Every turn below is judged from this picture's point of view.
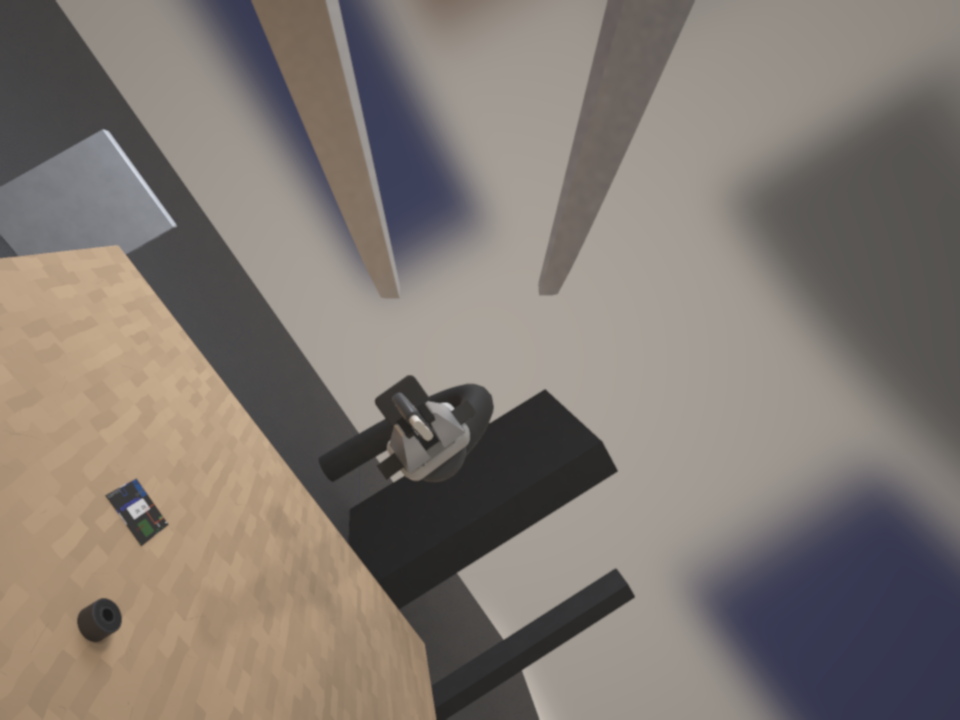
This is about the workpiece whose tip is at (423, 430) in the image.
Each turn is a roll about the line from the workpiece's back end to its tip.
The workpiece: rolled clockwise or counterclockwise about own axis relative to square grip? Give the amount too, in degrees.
counterclockwise, 6°

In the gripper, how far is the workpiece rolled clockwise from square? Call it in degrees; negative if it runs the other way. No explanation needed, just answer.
-6
